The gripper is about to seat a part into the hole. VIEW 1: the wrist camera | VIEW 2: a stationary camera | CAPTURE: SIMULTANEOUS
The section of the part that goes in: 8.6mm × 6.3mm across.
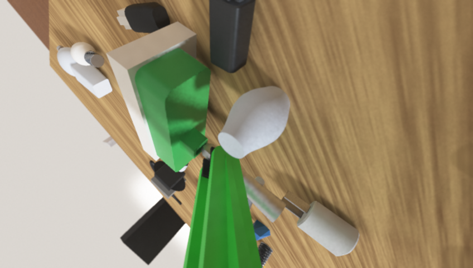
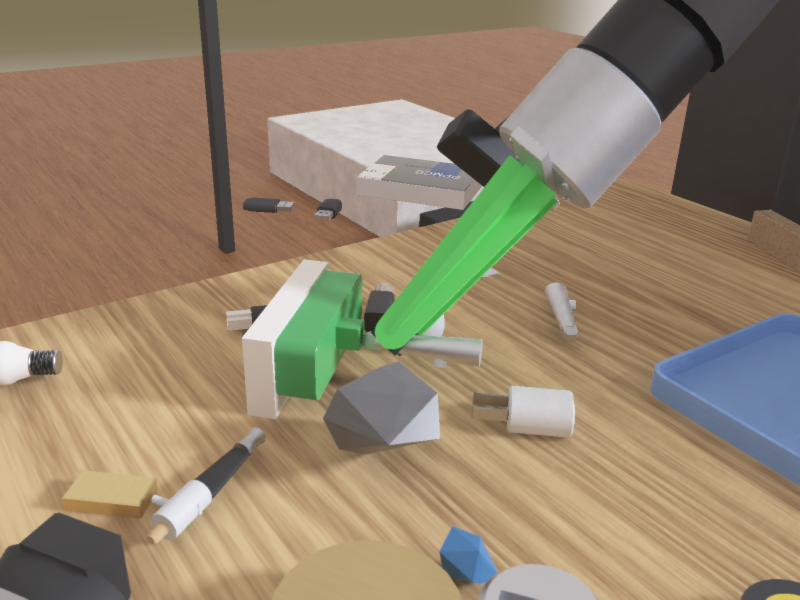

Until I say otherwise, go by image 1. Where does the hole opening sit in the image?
x=201, y=149
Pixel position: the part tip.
x=204, y=146
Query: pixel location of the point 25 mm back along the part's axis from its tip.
x=232, y=171
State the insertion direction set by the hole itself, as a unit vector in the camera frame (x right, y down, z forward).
[-0.77, -0.59, 0.22]
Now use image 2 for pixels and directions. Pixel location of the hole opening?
x=361, y=335
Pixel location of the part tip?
x=363, y=339
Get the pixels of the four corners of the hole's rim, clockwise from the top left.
x=363, y=325, x=363, y=339, x=360, y=345, x=360, y=331
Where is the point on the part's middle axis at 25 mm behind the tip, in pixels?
x=408, y=344
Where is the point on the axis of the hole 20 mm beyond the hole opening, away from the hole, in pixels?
x=398, y=340
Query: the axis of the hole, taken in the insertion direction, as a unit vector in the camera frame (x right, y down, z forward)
[-0.98, -0.12, 0.17]
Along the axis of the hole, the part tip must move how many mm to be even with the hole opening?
0.6 mm
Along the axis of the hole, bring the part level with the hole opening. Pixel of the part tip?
x=362, y=339
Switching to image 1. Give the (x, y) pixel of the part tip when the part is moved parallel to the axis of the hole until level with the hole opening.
x=203, y=146
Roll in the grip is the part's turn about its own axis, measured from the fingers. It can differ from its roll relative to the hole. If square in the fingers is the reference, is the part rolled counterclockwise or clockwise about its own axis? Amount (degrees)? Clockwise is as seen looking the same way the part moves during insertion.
17 deg counterclockwise
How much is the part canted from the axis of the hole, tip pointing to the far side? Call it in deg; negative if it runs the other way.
-1
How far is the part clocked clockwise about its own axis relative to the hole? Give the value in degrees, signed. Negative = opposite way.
14
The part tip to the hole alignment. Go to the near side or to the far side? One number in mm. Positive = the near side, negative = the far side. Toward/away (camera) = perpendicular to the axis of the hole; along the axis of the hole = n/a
0.5
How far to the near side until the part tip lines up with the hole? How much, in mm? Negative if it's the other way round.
0.5
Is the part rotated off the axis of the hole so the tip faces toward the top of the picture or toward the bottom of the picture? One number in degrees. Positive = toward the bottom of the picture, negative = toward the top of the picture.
-2
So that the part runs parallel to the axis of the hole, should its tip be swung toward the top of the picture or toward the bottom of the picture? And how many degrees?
2 deg down
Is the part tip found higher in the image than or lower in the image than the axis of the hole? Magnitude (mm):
2.7 mm higher
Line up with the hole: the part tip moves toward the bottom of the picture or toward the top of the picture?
down
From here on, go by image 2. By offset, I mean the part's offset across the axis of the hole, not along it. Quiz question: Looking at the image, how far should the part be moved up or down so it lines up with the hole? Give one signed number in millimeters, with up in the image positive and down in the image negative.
+2.1 mm
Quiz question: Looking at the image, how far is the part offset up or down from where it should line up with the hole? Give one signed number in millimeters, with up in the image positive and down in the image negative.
-2.1 mm
